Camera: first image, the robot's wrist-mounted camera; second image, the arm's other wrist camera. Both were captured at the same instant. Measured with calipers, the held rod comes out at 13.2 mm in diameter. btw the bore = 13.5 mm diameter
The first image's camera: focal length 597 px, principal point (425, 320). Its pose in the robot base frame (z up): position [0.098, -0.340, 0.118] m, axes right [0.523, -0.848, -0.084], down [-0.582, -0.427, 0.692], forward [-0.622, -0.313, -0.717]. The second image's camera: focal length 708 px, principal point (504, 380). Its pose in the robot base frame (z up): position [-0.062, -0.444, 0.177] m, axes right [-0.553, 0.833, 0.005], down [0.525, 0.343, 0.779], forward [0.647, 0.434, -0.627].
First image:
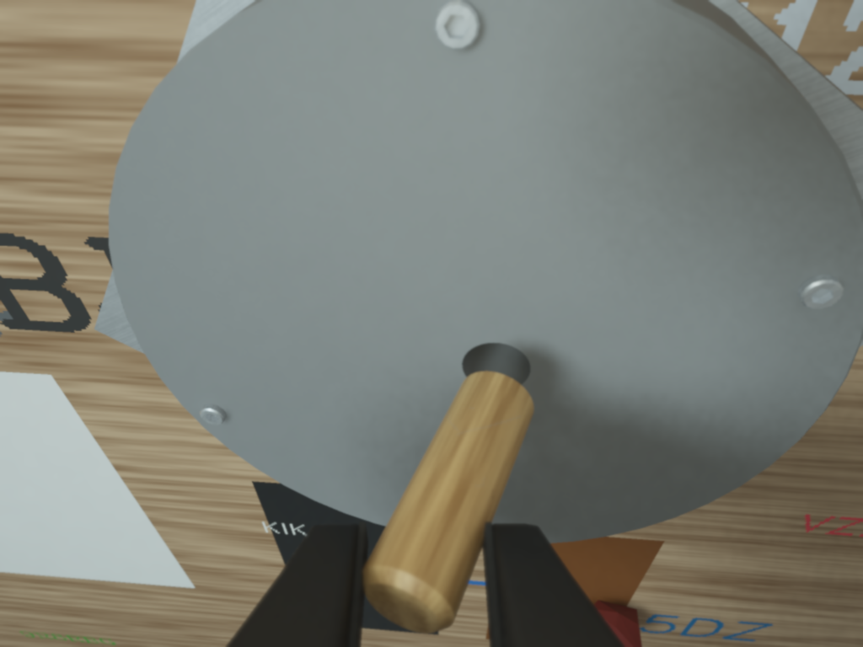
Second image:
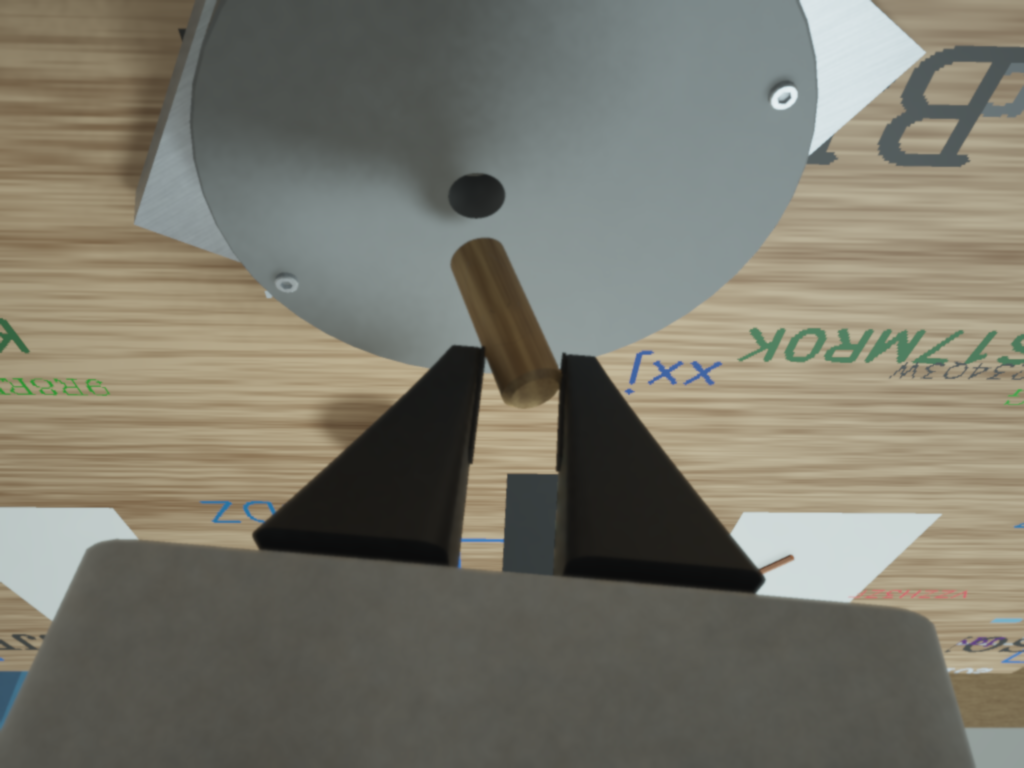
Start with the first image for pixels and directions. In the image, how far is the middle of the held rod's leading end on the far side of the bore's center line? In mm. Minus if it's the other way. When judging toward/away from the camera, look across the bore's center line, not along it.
-6

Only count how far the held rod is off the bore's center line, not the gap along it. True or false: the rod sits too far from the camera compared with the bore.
False

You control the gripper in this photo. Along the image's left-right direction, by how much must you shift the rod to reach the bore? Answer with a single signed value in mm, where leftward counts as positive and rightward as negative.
+1 mm

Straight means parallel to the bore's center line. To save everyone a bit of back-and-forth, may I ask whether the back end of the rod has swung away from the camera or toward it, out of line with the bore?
Toward

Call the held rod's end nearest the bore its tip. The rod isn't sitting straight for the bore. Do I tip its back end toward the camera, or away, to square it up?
Away

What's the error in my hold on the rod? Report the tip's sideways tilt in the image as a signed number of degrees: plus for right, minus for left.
14°

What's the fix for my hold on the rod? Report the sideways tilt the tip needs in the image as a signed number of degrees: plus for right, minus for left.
-14°
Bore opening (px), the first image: (495, 367)
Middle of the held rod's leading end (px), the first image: (499, 395)
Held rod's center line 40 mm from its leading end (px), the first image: (402, 607)
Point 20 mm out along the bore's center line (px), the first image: (488, 450)
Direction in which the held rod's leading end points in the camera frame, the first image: [0.39, -0.58, 0.71]
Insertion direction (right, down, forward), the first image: [0.15, -0.66, 0.74]
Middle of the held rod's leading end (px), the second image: (475, 254)
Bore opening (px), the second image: (476, 196)
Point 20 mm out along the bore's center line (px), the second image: (481, 256)
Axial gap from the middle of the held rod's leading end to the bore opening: 13 mm
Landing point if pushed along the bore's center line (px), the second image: (473, 217)
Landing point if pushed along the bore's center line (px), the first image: (503, 344)

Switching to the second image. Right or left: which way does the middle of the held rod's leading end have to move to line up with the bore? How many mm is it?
Right, 1 mm

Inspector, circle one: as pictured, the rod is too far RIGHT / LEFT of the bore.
Left

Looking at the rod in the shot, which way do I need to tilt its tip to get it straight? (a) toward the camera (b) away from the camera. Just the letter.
b

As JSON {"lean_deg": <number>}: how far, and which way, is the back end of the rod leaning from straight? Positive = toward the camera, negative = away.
{"lean_deg": -3}

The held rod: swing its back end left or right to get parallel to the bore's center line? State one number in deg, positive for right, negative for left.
-14

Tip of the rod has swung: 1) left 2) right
1
